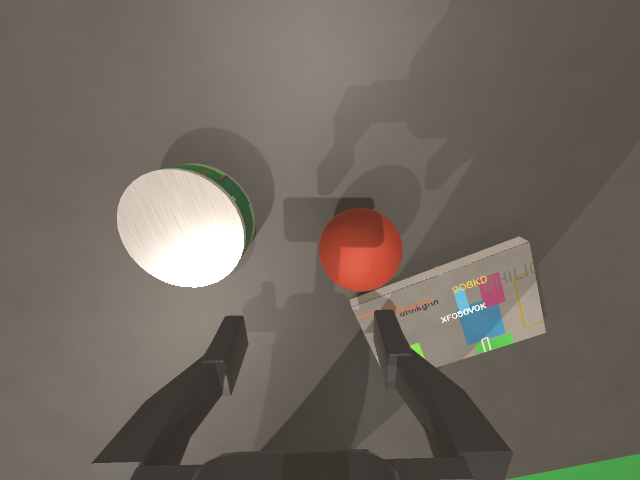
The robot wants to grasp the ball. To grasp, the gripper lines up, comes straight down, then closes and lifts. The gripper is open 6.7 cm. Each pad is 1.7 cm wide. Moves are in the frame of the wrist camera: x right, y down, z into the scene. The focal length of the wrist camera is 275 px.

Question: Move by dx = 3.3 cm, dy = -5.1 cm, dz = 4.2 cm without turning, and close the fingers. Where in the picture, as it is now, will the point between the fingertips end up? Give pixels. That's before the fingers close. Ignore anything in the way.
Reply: (361, 233)

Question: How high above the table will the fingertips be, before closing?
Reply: 3.5 cm

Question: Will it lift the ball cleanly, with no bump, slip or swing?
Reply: Yes.
